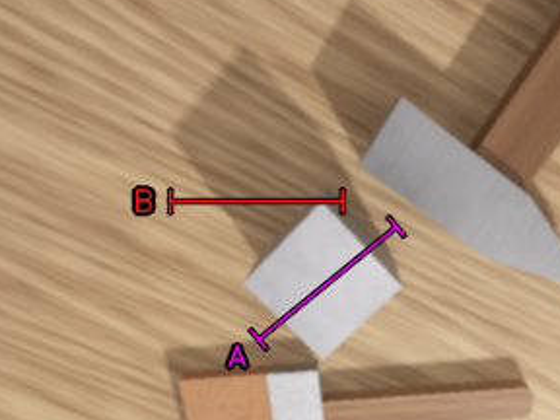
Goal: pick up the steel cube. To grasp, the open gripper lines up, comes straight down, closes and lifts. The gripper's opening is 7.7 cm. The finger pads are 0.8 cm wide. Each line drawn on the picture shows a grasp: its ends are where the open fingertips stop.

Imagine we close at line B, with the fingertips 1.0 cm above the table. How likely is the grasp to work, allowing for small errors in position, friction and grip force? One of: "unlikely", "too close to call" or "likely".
unlikely
